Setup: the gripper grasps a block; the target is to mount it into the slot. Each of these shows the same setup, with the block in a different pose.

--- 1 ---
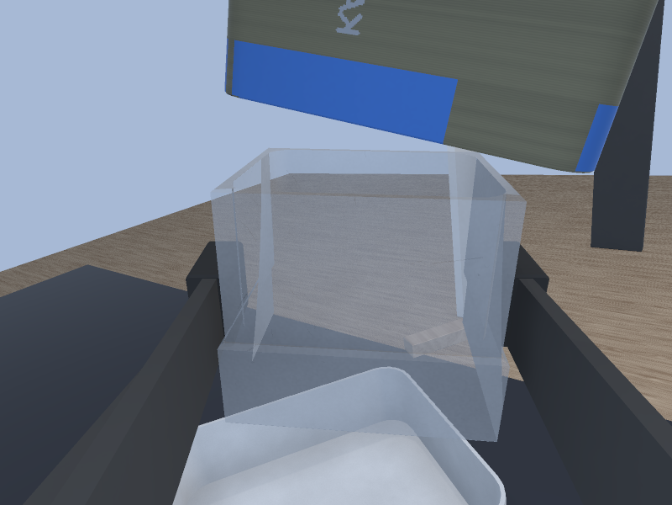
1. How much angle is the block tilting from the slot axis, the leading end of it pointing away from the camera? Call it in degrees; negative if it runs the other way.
1

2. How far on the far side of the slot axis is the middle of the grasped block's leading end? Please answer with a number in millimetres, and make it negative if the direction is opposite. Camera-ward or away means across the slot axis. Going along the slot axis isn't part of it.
-27.4

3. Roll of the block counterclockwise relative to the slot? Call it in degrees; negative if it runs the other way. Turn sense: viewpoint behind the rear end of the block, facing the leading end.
-20

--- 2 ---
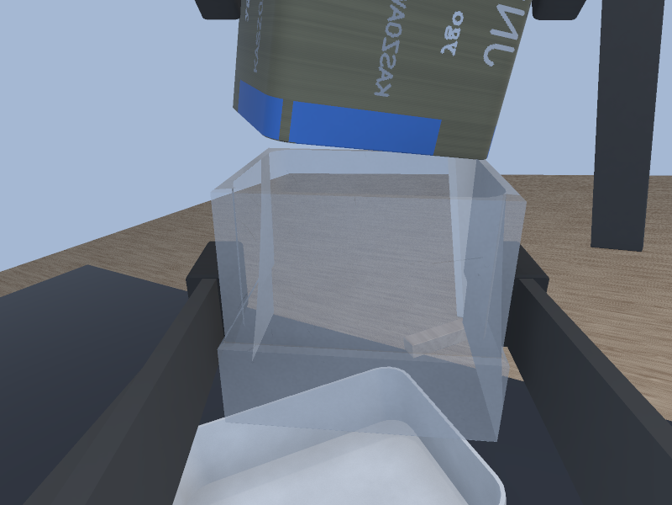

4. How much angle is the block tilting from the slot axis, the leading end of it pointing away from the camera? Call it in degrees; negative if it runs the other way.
0

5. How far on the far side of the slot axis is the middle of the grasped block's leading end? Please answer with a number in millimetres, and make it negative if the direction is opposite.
6.9

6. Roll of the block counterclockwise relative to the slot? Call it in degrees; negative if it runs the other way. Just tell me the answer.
27

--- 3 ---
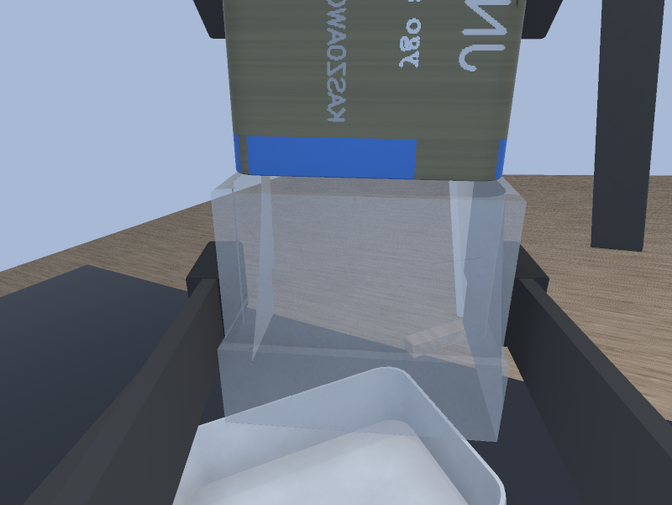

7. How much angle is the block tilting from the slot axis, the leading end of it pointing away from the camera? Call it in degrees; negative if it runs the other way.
0

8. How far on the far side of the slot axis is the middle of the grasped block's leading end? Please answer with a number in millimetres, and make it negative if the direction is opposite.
0.0

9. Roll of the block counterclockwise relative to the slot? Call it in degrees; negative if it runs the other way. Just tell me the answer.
0

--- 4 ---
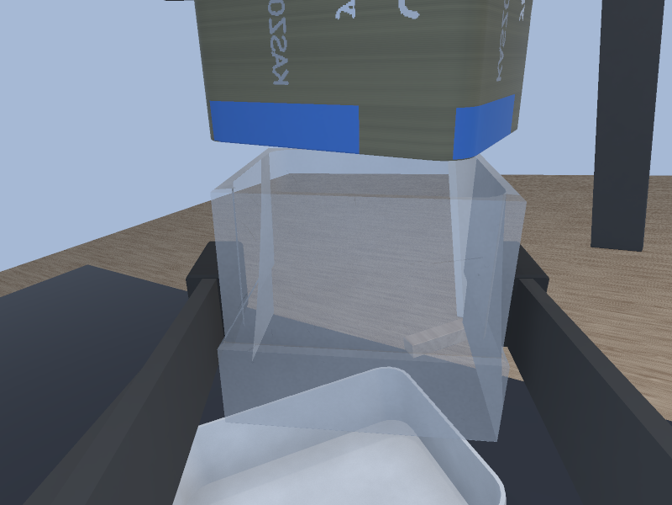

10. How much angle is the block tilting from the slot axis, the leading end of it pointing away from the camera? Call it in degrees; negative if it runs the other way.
0

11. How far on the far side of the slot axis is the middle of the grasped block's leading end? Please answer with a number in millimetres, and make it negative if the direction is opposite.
-10.3

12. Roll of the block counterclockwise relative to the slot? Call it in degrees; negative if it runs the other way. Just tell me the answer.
-25

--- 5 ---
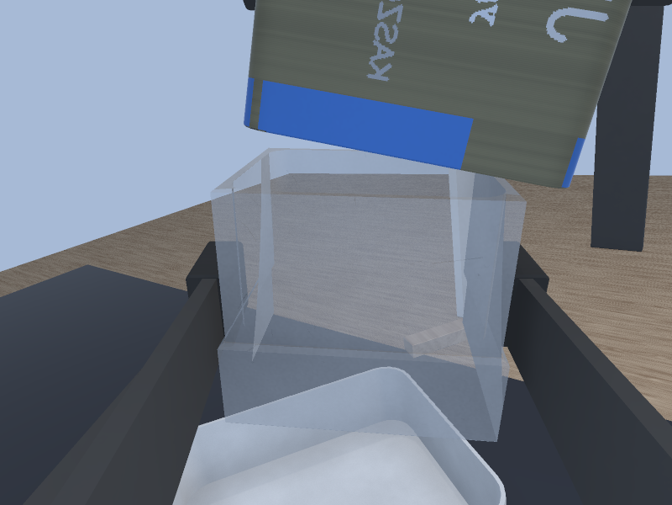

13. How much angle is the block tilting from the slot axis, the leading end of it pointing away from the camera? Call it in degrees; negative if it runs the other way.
-4

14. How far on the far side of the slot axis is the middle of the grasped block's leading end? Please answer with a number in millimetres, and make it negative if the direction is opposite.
-16.4

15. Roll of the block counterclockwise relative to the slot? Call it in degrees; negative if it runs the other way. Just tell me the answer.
-4
